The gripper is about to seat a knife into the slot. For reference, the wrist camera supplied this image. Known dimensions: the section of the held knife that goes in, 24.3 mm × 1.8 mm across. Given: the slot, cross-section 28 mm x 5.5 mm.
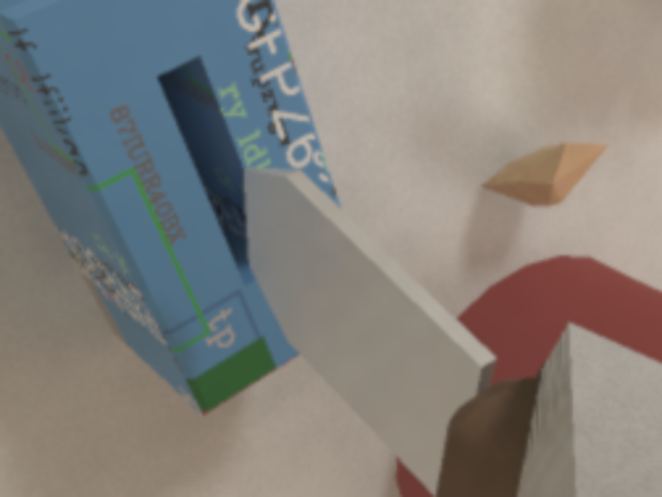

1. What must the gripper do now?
Swing the knife's tail end 10 degrees toward the top of the picture and 16 degrees toward the viewer, pivoting on its tip. Roll it 8 degrees anticlockwise, as seen from its tail end. Shift the knife 2.1 mm toward the top of the picture and 2.6 mm away from the viewer. Then push it straight in.
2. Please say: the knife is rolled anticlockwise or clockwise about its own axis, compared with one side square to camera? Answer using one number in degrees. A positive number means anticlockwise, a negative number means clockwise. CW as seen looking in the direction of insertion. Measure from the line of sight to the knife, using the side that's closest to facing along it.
-30
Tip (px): (250, 218)
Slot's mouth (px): (224, 179)
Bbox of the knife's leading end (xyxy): [243, 167, 255, 265]
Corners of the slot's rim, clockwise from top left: (156, 76), (200, 55), (281, 265), (244, 286)
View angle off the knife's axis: 52 degrees
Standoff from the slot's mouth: 12.0 mm
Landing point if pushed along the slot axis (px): (197, 183)
